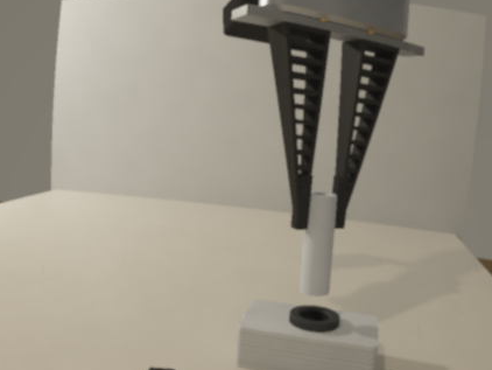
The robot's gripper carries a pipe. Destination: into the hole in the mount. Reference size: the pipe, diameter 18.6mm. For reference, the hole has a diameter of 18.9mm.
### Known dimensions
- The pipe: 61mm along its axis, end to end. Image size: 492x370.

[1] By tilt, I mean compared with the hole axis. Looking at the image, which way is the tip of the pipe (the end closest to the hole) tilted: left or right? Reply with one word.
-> right
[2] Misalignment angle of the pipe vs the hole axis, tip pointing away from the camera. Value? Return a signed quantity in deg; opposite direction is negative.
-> -1
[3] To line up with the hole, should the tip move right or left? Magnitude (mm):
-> Right, 2.0 mm
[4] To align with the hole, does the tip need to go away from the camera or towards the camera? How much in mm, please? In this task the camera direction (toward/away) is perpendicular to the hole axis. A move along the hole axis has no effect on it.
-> Towards, 3.0 mm
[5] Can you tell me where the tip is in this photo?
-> [314, 291]
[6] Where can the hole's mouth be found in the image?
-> [315, 314]
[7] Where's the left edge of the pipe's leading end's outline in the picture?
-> [299, 290]
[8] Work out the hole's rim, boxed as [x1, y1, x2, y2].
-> [300, 308, 329, 319]
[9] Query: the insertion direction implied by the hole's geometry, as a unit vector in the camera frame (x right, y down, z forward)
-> [-0.08, 0.96, 0.28]
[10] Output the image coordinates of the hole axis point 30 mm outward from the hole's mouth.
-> [320, 268]
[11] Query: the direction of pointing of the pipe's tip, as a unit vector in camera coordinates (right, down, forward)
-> [-0.05, 0.96, 0.26]
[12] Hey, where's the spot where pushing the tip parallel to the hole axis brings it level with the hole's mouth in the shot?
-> [312, 311]
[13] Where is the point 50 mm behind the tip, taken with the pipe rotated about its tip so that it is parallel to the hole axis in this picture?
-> [323, 212]
